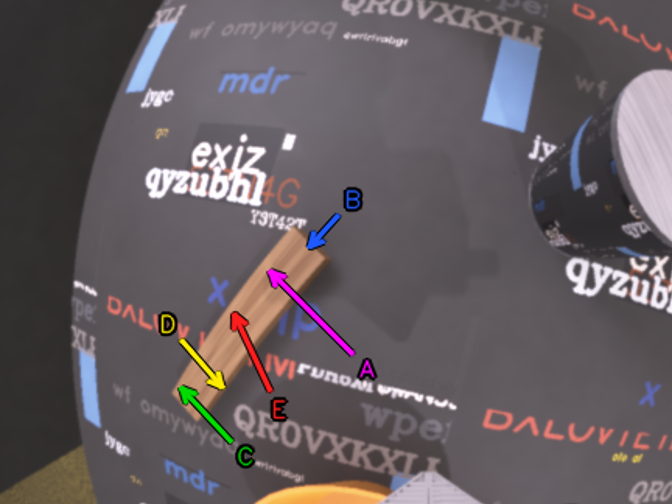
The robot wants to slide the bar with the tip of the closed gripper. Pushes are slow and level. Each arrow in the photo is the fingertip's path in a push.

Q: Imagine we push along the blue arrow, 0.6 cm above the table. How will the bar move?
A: It slides along with almost no turn.
